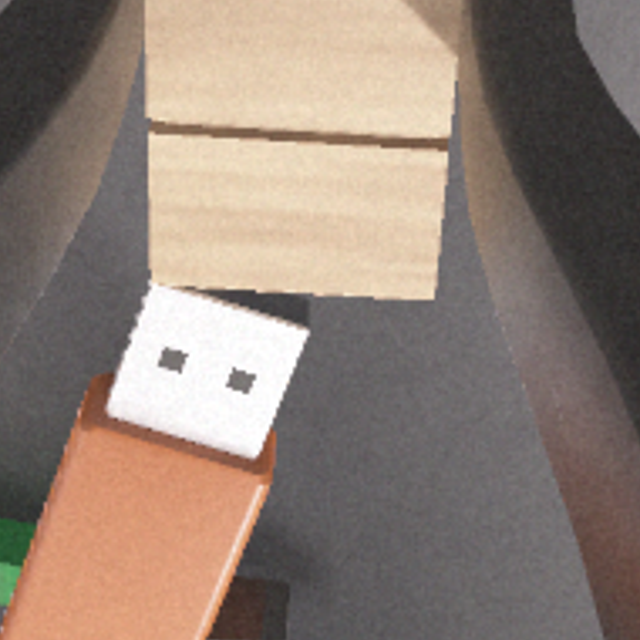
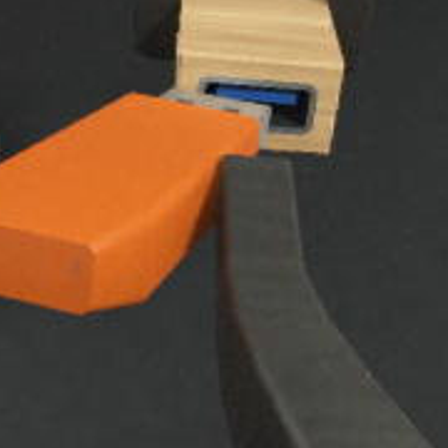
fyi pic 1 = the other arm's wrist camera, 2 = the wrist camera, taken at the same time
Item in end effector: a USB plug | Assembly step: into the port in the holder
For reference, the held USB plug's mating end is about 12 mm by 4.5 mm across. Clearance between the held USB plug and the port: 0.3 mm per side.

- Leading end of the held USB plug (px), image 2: [218, 115]
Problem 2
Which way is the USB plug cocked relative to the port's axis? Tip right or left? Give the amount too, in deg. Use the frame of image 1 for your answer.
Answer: Right, 18.1 degrees
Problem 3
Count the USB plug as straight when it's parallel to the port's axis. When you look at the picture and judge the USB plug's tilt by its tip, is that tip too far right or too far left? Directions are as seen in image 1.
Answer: The tip is too far right.
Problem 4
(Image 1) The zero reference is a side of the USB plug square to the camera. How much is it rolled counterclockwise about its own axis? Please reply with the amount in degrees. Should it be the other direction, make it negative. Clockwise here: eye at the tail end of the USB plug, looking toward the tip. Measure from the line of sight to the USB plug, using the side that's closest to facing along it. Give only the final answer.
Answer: -6.3
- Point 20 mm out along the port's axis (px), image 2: [263, 188]
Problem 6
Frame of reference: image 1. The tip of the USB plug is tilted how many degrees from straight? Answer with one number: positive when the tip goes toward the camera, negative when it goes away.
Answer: -10.9°
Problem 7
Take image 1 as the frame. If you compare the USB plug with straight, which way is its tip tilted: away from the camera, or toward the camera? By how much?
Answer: Away from the camera, 10.9 degrees
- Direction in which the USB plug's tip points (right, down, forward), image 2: [0.28, -0.28, 0.92]
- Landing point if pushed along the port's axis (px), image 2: [218, 98]
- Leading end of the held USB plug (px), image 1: [234, 289]
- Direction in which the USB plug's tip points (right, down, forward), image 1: [0.36, -0.90, -0.26]
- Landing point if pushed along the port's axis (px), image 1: [235, 241]
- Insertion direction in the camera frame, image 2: [0.00, -0.51, 0.86]
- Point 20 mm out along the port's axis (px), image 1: [291, 439]
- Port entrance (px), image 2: [255, 105]
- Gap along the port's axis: 0.5 cm
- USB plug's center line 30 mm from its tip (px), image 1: [110, 607]
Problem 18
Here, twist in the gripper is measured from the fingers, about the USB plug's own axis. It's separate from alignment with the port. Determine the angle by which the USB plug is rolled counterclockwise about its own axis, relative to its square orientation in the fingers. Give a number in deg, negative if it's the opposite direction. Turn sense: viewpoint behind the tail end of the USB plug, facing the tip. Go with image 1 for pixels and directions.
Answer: -1.9
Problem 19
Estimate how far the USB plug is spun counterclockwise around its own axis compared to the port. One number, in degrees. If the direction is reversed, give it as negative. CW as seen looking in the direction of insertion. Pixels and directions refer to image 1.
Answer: 0.0
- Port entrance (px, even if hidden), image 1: [299, 240]
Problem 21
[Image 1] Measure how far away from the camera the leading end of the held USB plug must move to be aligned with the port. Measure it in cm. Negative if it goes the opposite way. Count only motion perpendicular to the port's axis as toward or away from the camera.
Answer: 0.0
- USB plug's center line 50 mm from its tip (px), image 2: [38, 254]
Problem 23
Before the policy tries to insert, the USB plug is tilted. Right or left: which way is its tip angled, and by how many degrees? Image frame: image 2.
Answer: Right, 15.0 degrees
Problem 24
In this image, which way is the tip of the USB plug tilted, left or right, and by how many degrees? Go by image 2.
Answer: Right, 15.0 degrees
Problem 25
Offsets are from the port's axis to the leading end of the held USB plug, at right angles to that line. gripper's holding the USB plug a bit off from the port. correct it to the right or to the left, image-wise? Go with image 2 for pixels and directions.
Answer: to the right
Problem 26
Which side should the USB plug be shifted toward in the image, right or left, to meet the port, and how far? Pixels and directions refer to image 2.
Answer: Right, 4 mm
